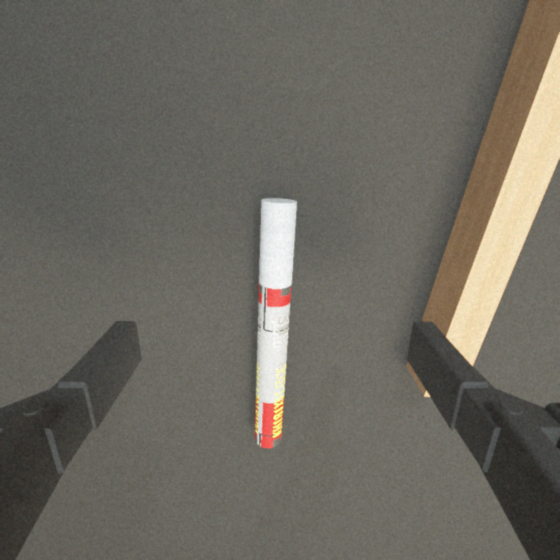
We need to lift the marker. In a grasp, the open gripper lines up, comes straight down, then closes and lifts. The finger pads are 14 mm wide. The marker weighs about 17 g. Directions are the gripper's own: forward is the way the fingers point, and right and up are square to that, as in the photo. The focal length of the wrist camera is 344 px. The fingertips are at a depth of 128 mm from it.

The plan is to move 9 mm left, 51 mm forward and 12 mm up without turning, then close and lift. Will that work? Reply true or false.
true
